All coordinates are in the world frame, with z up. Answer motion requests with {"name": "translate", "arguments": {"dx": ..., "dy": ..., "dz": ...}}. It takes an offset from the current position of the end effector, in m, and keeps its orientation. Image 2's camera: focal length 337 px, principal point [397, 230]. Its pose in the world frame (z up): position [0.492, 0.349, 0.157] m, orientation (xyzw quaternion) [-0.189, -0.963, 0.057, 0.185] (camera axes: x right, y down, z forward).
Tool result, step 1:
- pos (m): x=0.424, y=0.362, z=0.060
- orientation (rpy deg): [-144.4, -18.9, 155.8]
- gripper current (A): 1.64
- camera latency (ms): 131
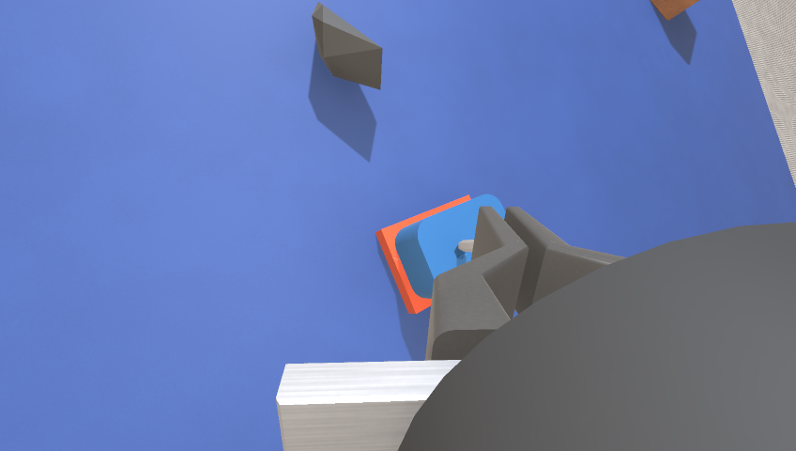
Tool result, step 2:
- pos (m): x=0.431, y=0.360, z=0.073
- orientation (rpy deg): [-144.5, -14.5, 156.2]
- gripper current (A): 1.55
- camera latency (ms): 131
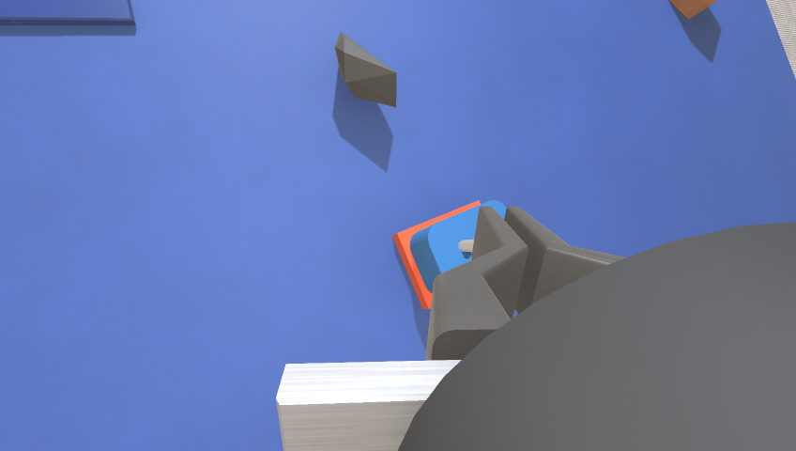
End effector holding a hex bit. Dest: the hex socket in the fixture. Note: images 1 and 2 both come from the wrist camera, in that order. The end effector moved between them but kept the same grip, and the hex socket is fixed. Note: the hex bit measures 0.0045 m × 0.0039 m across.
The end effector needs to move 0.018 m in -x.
{"name": "translate", "arguments": {"dx": -0.018, "dy": 0.000, "dz": 0.000}}
